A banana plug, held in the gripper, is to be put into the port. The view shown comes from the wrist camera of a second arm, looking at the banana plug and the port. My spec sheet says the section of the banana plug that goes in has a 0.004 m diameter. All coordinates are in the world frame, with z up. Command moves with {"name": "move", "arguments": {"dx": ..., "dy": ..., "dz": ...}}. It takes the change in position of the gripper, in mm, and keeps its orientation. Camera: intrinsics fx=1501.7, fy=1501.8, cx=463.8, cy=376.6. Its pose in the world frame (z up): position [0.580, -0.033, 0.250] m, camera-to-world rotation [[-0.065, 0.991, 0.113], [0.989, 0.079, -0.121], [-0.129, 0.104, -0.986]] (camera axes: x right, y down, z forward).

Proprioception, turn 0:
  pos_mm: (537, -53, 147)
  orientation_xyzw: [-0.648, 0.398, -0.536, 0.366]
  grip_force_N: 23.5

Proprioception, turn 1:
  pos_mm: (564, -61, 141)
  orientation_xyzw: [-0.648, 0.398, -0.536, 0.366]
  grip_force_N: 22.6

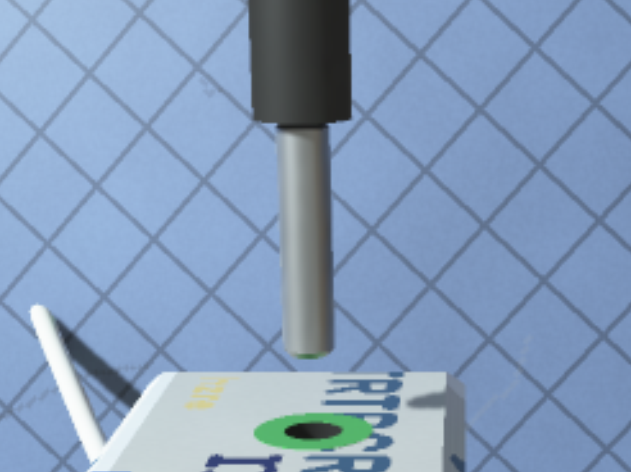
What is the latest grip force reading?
22.6 N

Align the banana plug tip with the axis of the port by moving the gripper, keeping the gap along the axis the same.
{"name": "move", "arguments": {"dx": 0, "dy": 0, "dz": 1}}
